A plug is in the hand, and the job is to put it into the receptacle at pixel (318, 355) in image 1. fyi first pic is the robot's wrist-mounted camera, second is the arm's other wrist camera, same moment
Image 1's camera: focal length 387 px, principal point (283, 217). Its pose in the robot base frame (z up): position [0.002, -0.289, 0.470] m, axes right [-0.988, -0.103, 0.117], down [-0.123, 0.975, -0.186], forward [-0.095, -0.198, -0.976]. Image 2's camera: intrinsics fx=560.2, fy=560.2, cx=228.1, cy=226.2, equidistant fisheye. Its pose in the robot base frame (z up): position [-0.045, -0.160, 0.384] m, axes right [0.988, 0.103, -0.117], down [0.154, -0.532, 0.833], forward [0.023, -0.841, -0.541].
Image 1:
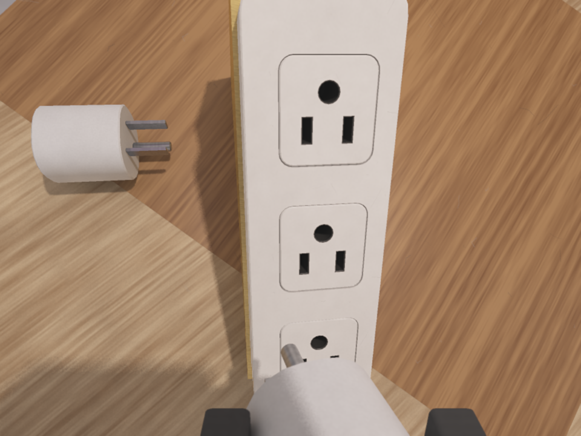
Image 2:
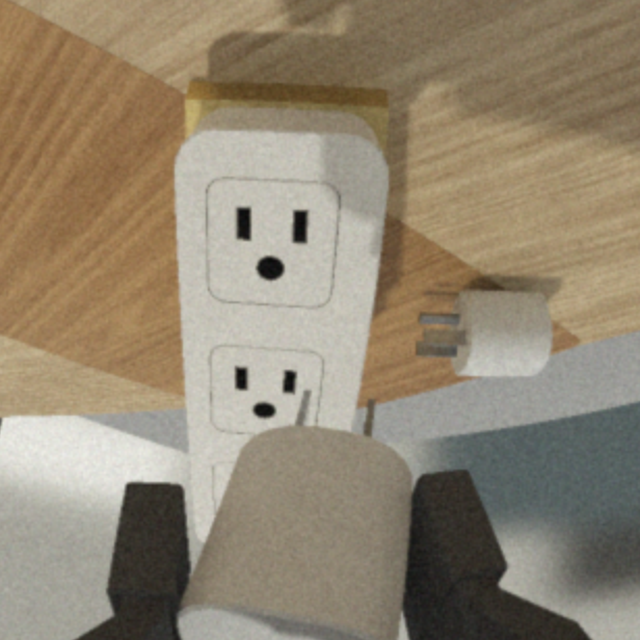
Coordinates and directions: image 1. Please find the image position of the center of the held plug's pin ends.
(288, 366)

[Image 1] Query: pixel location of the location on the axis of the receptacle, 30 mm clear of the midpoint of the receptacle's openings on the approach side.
(340, 422)

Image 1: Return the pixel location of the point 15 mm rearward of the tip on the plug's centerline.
(306, 407)

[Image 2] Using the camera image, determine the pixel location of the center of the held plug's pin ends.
(335, 422)

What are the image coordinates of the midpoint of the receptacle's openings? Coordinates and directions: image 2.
(271, 245)

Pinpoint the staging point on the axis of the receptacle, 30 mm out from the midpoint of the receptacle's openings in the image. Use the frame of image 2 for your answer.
(259, 319)

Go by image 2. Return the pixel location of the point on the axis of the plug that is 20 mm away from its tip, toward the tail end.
(319, 498)

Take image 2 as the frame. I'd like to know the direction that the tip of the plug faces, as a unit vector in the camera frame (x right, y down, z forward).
[0.28, -0.43, 0.86]

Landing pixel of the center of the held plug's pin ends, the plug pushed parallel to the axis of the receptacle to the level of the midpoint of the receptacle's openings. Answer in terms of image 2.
(333, 336)

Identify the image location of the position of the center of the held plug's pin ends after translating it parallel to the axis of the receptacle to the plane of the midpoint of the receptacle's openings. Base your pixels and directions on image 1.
(275, 305)

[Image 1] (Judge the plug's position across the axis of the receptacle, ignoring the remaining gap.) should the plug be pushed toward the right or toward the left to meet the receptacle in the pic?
toward the right

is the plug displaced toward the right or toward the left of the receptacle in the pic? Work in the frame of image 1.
toward the left

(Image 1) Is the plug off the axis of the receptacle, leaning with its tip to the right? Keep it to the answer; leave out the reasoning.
no

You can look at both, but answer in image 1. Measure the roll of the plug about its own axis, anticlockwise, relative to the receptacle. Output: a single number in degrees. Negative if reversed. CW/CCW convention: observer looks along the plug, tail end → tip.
0

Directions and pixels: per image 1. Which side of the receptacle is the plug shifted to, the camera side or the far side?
The camera side, 27.3 mm.
